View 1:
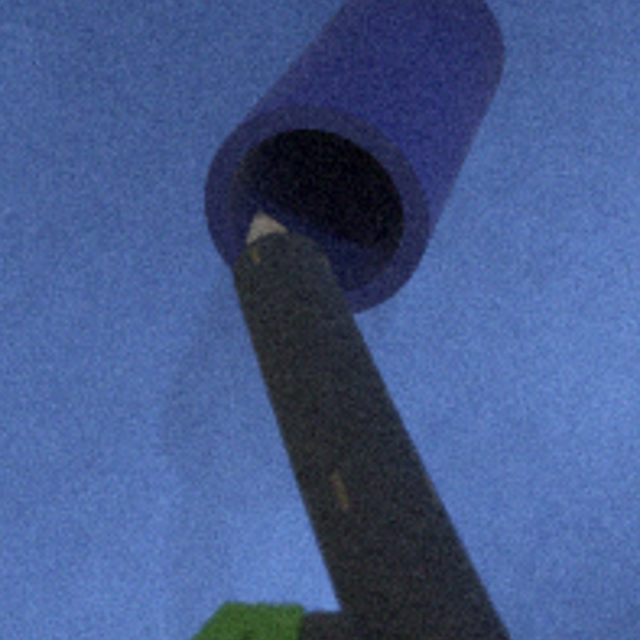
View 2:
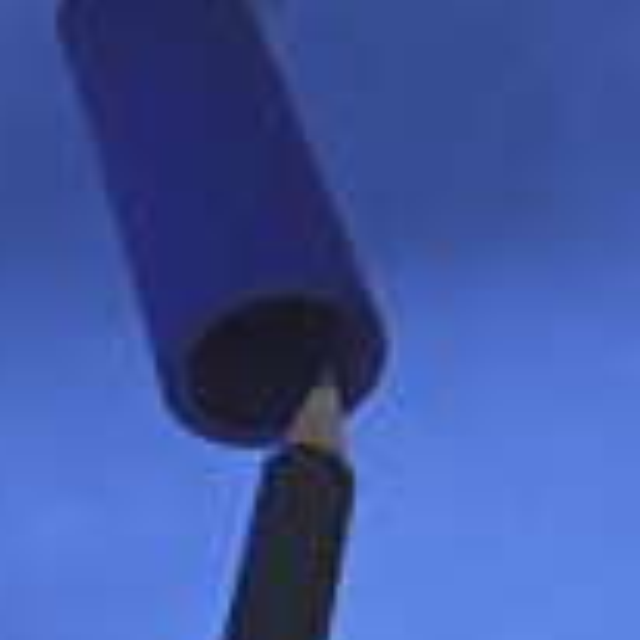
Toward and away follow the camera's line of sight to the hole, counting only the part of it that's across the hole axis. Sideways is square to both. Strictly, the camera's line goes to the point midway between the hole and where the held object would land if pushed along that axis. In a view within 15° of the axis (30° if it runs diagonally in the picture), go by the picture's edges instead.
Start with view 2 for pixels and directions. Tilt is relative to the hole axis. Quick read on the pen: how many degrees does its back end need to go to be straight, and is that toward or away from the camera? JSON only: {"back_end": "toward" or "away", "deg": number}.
{"back_end": "away", "deg": 12}
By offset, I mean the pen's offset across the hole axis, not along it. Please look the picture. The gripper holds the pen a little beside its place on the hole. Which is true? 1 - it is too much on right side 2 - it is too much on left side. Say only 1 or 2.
1
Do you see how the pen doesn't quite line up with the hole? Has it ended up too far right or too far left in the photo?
It's ended up too far right.
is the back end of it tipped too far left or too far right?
left
